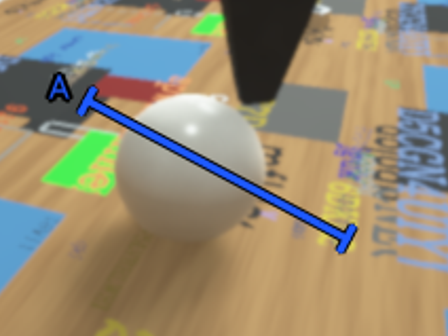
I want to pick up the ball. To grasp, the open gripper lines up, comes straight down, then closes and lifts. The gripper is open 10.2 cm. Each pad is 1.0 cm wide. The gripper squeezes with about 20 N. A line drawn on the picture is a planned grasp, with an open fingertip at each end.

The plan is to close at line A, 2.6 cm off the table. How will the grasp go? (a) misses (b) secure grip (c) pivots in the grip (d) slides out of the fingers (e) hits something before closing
b
